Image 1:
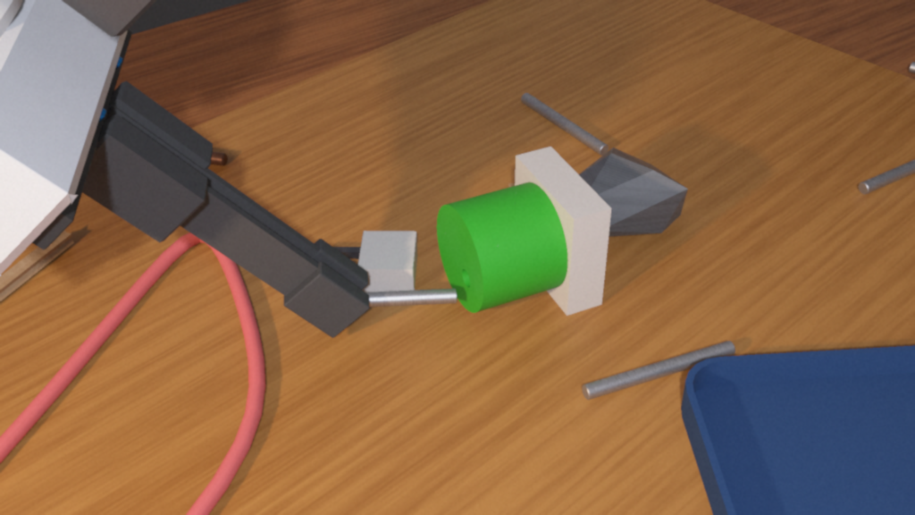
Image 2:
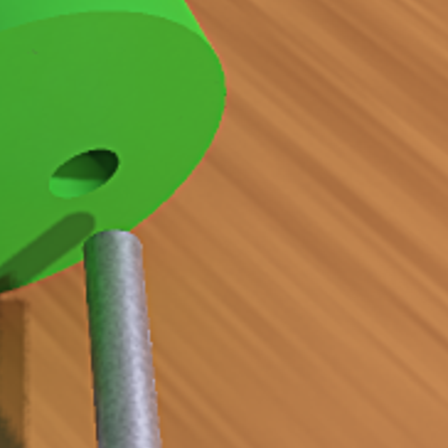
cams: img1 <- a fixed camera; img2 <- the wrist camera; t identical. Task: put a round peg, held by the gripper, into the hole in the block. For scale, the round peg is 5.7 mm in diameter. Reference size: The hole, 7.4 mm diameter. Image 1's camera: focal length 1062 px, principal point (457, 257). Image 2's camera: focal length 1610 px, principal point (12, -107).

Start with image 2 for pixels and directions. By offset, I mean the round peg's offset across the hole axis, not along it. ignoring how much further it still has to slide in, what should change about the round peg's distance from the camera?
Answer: make it closer

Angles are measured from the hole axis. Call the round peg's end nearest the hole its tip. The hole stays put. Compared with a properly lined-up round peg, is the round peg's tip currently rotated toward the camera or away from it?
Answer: The tip is rotated 6° away from the camera.

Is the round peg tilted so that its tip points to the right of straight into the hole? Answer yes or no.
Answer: yes

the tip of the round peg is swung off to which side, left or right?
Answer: right
